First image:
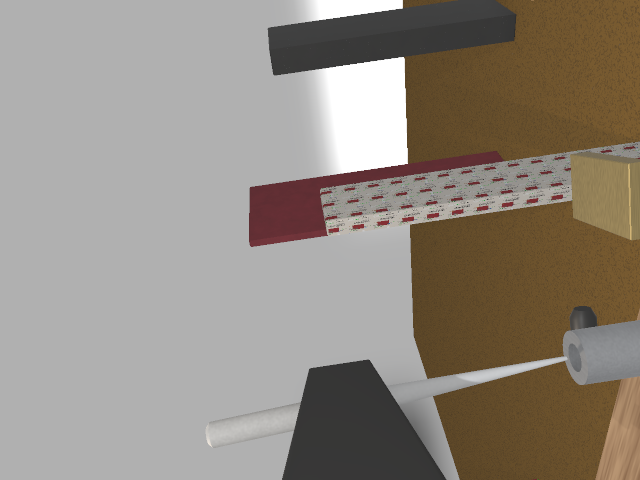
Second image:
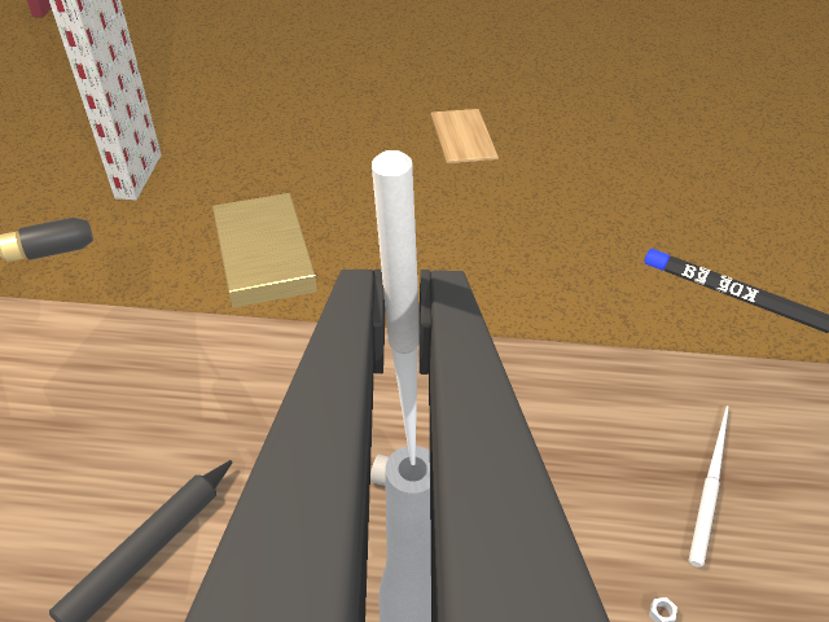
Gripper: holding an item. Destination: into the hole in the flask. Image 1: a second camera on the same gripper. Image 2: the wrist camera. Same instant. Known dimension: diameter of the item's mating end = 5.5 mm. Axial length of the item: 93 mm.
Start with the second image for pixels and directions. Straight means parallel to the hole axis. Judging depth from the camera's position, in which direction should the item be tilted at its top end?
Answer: Away from the camera's position
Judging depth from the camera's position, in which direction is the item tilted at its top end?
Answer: Toward the camera's position
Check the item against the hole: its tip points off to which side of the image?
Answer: Right
